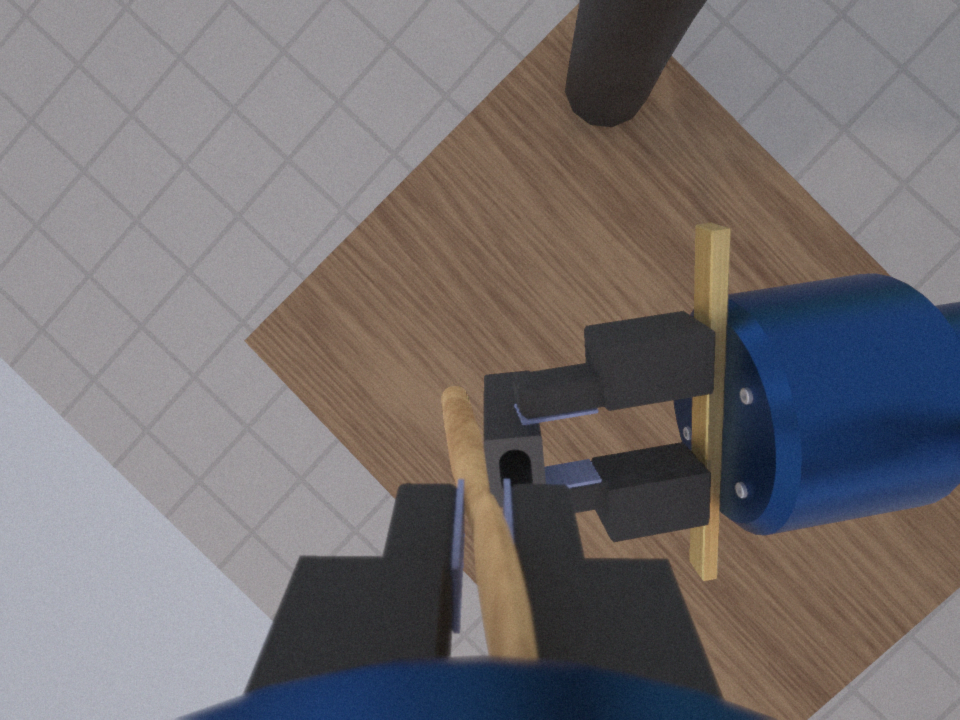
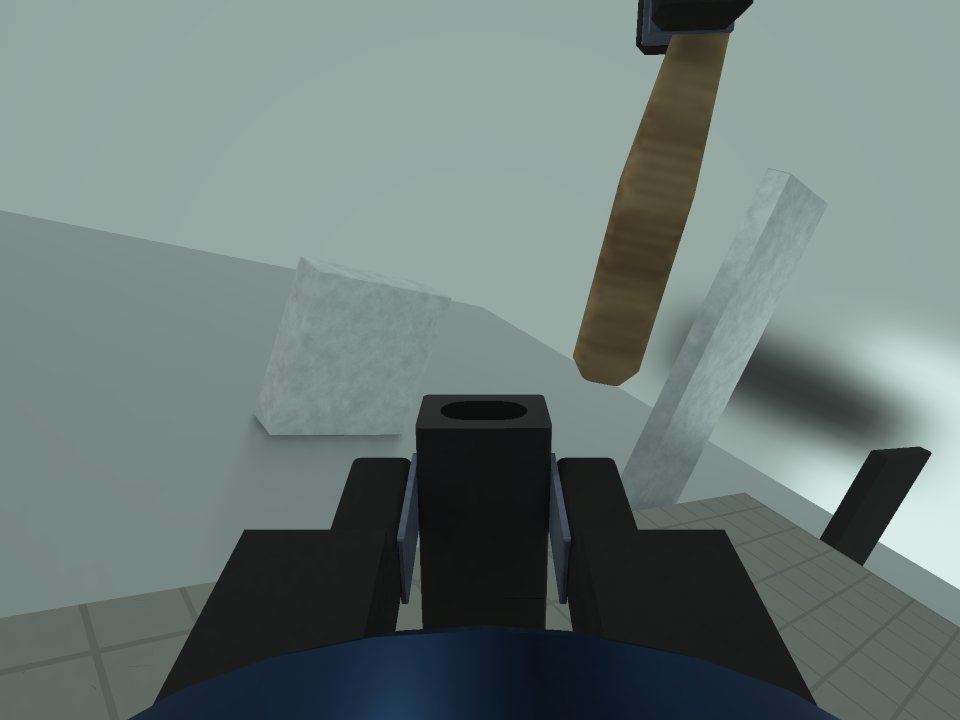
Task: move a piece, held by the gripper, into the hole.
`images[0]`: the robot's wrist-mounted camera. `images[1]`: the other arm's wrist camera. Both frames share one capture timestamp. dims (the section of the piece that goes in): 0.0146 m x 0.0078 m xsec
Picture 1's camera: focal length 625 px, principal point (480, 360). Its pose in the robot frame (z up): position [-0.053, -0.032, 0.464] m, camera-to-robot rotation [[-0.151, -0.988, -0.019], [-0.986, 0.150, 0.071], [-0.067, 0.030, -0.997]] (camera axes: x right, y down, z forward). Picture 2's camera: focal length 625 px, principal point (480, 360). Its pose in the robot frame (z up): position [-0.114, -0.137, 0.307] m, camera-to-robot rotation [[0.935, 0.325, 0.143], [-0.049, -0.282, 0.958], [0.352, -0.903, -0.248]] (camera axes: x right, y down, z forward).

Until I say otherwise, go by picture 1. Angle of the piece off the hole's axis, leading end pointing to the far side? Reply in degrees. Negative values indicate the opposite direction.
+11
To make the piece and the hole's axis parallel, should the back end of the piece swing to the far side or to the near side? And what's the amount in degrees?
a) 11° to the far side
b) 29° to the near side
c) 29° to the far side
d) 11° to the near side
a
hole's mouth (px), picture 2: (483, 410)
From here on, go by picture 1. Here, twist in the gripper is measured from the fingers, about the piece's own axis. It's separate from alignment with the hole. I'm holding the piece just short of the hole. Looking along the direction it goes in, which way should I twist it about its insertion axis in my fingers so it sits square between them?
Clockwise
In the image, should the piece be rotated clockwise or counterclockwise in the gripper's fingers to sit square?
clockwise
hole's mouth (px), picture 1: (515, 472)
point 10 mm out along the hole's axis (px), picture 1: (517, 491)
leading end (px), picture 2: (601, 379)
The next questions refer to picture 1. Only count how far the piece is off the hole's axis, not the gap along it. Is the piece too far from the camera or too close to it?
Too close to the camera, by 23.7 mm.
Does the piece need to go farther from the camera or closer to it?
Farther from the camera, by 23.7 mm.
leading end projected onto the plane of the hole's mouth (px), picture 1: (455, 404)
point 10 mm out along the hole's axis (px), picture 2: (483, 360)
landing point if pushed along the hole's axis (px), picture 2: (600, 383)
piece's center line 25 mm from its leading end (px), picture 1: (461, 431)
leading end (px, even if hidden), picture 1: (455, 406)
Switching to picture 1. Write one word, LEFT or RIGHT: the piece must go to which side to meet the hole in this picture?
RIGHT
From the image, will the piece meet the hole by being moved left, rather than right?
No
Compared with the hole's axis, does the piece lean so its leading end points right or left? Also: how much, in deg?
6° left
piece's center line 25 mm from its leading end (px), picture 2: (632, 269)
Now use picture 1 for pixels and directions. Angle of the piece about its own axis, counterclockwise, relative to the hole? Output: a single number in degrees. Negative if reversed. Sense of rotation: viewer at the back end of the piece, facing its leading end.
-1
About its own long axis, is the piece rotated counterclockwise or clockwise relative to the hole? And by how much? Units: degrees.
1° clockwise
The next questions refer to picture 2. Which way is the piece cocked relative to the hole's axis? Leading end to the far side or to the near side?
far side
